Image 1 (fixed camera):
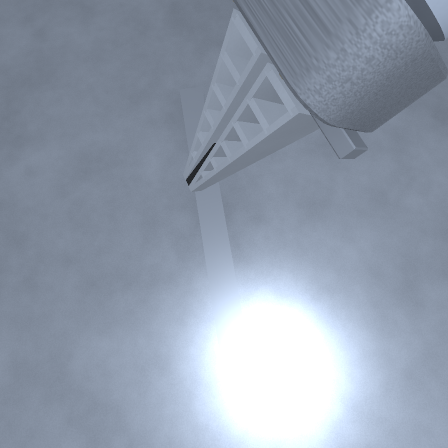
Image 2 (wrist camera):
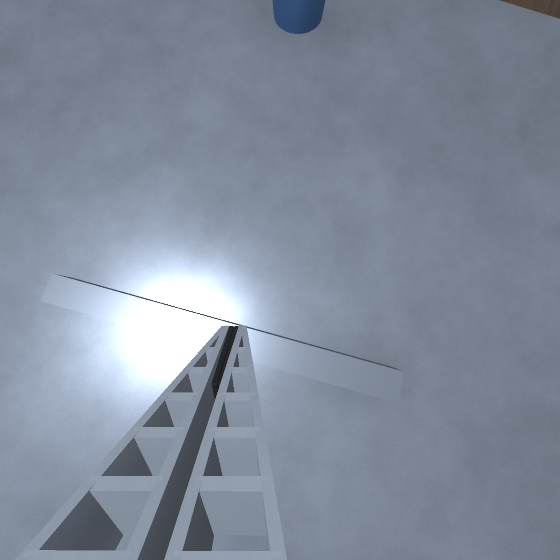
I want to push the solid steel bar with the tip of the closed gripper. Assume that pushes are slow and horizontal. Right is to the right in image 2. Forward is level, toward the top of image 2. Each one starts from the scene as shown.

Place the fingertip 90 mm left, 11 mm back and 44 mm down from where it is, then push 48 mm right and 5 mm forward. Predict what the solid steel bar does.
It slides along with almost no turn.

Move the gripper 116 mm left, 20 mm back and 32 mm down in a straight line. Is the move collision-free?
Yes

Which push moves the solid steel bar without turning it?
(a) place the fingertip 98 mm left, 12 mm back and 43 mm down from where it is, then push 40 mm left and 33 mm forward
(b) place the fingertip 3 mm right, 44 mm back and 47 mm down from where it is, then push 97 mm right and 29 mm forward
(a)

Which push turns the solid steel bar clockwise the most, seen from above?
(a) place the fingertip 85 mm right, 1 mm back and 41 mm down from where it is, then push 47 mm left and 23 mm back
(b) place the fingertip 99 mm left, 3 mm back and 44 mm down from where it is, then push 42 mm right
(a)

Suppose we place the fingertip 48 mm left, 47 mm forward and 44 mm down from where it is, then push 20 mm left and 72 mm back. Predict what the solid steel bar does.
It slides, and turns counterclockwise by about 25° (seen from above).

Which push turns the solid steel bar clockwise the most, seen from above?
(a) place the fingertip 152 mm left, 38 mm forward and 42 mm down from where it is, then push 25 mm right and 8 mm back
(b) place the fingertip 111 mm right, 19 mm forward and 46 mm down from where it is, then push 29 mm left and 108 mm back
(b)

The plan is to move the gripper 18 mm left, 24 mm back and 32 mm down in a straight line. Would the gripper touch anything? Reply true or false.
false
